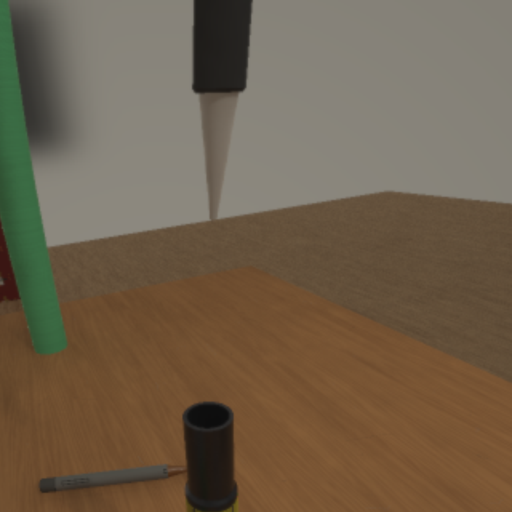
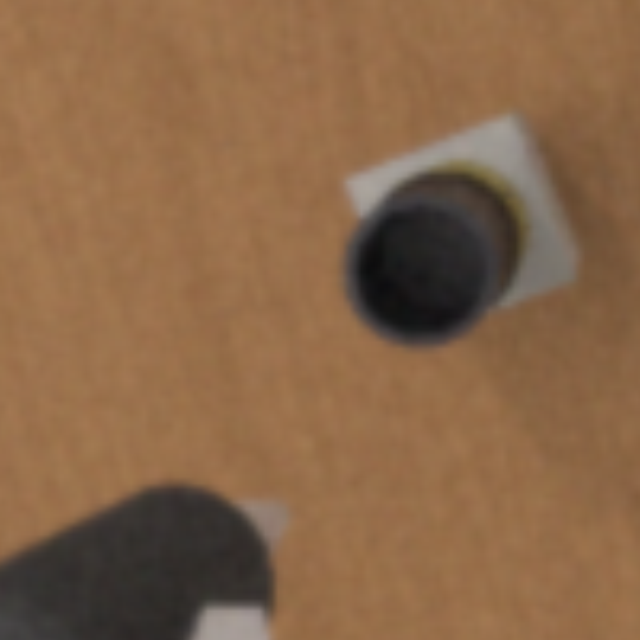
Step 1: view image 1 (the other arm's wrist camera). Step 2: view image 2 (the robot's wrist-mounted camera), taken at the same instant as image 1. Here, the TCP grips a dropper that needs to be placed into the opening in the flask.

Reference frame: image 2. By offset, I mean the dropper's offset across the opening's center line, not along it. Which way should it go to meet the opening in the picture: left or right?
Right
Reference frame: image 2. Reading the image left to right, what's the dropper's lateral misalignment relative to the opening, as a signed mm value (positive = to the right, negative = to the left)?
-8.1 mm
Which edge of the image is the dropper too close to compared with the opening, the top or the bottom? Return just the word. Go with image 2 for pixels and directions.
bottom
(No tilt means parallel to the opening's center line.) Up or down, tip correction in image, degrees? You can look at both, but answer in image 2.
Up 3.6°
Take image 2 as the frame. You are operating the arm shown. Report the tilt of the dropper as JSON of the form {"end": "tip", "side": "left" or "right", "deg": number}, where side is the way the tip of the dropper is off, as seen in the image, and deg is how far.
{"end": "tip", "side": "right", "deg": 3.5}
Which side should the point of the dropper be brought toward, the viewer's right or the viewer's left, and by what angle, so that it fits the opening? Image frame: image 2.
The viewer's left, 3.5°
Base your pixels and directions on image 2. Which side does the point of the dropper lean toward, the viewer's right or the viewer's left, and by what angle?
The viewer's right, 3.5°
